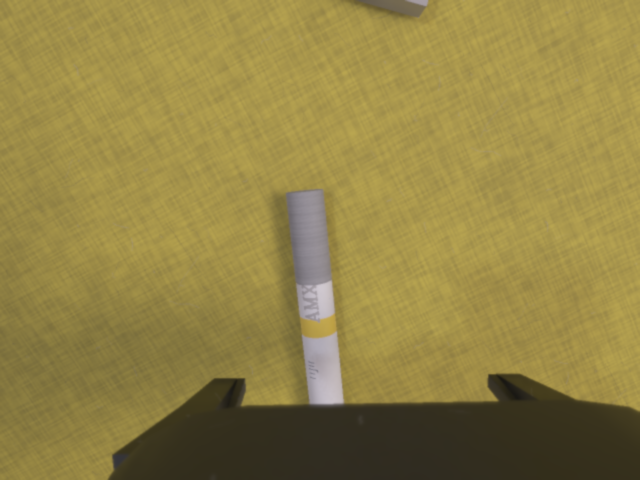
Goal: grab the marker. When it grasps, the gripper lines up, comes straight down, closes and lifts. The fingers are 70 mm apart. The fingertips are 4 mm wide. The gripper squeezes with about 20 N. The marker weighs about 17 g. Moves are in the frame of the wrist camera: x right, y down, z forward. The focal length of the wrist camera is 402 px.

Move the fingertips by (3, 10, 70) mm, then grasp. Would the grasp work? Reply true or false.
true

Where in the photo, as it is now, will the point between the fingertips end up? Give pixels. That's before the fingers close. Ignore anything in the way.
(355, 349)
